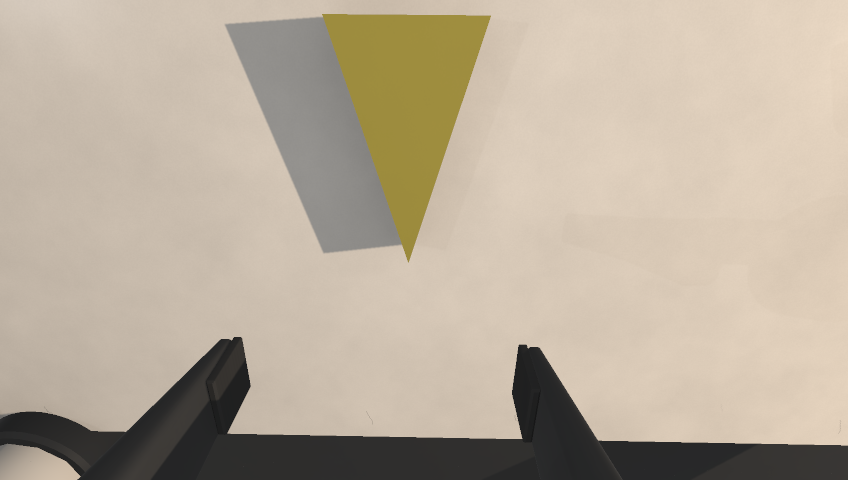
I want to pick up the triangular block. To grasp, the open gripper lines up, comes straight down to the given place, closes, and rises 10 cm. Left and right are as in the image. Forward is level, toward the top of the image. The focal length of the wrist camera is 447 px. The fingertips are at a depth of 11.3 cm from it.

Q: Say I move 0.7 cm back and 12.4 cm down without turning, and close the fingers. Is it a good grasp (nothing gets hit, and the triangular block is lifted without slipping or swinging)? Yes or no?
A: Yes
